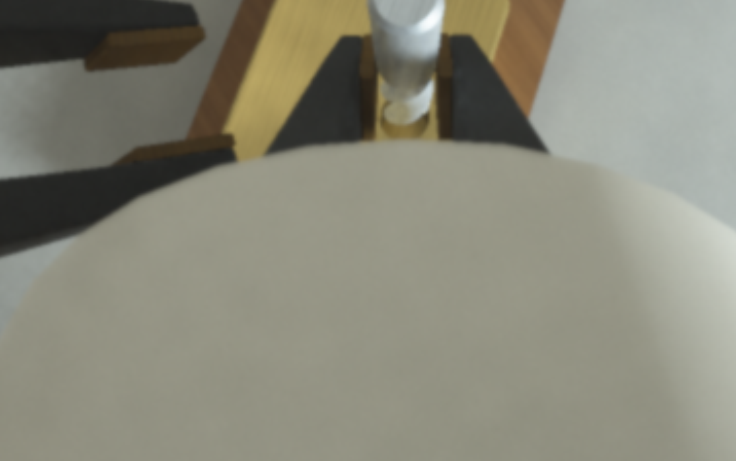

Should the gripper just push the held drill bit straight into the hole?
Yes. It's lined up and straight, so push it straight in.
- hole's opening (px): (404, 117)
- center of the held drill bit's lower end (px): (406, 109)
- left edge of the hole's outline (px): (379, 117)
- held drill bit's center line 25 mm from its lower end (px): (406, 86)

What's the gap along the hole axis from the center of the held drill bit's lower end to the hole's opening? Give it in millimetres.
Can't tell exactly when looking along the axis: roughly 0 to 16 mm. A look from the side would help.
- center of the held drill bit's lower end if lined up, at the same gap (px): (404, 108)
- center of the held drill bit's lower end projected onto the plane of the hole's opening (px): (406, 118)
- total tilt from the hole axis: 0°
